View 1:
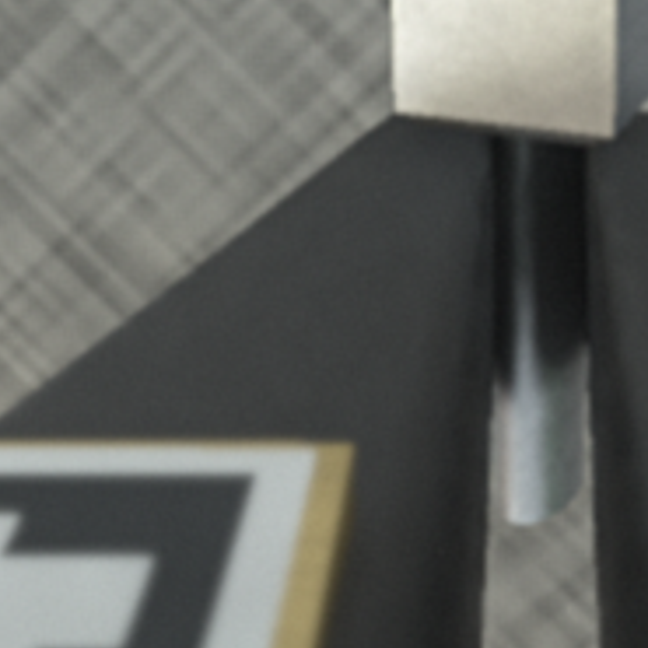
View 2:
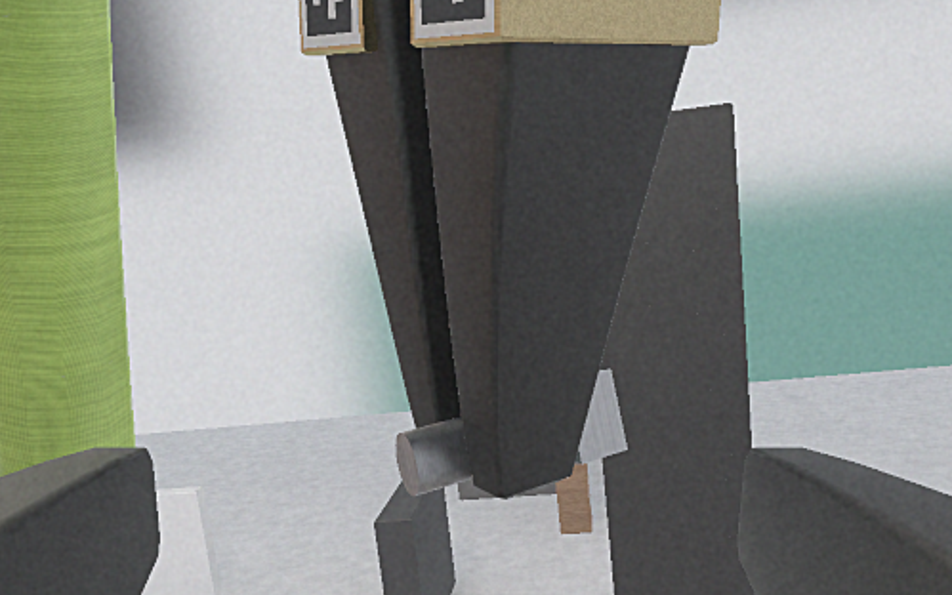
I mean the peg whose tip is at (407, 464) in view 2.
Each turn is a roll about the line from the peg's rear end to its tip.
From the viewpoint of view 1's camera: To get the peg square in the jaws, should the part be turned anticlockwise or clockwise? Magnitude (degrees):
anticlockwise, 19 degrees
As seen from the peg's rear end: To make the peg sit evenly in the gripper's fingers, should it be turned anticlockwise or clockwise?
anticlockwise
